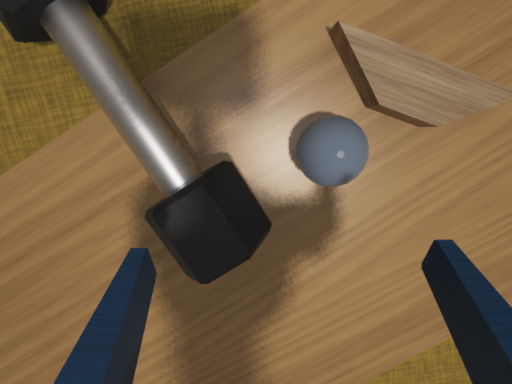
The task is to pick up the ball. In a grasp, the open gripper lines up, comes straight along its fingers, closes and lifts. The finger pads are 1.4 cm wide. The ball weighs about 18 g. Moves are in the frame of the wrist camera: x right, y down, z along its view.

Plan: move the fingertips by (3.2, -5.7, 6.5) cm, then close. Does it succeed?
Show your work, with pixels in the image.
Open fingertips: (257, 118) and (424, 113)
Their height above the table: 3.0 cm
Way in: clear.
The fingers overlap it by 1.2 cm from their tips.
They meet a corner or a slope.
That's too steep for friction to hold.
Answer: No.

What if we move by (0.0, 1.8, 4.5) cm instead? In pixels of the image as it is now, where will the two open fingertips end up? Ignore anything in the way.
(184, 280) and (374, 275)

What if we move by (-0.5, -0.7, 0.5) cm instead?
(140, 233) and (401, 226)
